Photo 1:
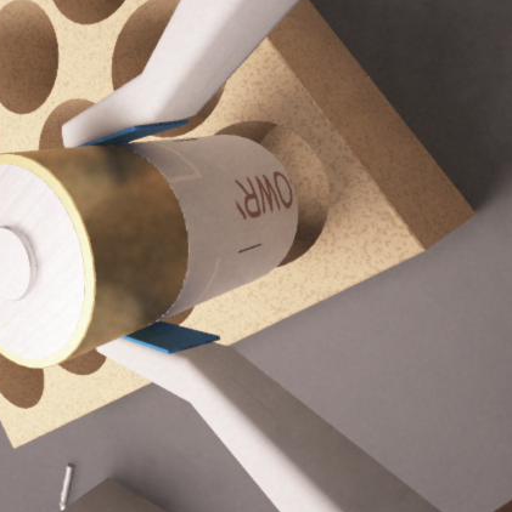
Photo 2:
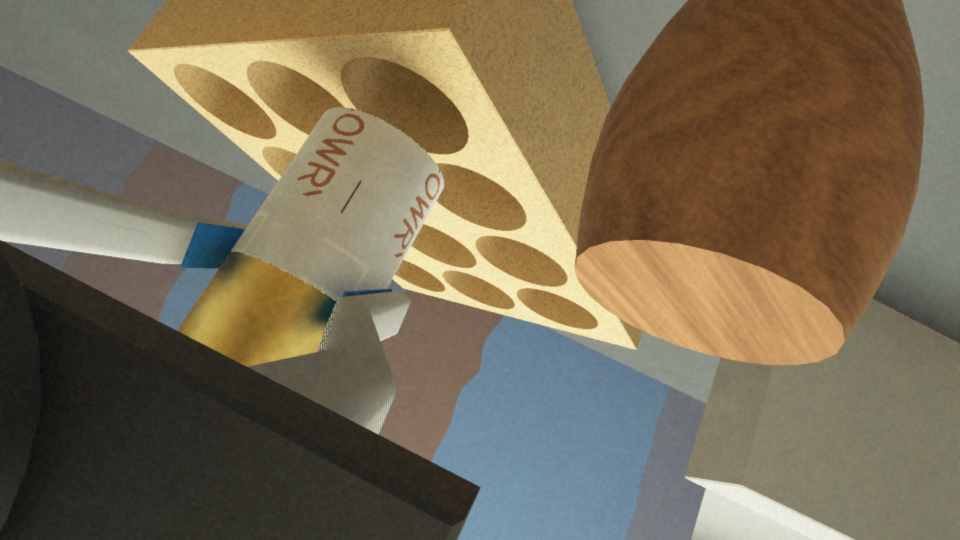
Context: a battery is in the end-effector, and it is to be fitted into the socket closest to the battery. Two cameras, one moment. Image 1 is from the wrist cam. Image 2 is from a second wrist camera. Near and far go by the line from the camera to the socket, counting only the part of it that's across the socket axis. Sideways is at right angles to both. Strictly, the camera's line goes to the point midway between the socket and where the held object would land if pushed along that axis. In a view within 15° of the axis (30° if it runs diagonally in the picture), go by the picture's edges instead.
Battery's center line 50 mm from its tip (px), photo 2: (271, 335)
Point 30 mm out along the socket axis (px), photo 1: (178, 218)
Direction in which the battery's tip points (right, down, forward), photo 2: [0.43, -0.85, 0.31]
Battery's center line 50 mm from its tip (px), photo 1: (63, 250)
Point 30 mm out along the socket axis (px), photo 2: (347, 209)
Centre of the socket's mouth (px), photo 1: (251, 196)
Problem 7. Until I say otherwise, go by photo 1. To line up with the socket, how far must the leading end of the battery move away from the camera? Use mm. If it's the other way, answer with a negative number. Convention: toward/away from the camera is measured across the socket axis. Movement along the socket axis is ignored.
0.1
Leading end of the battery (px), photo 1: (223, 210)
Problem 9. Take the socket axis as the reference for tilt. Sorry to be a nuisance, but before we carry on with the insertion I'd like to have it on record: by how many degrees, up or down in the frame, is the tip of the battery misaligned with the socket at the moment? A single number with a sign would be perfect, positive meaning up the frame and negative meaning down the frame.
-2°
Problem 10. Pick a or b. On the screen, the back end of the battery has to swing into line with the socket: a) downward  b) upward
a
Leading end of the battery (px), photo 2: (384, 153)
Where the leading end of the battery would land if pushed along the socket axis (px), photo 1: (253, 201)
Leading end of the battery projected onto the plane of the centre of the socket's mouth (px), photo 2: (408, 110)
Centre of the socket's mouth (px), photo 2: (404, 110)
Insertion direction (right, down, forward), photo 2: [0.40, -0.86, 0.31]
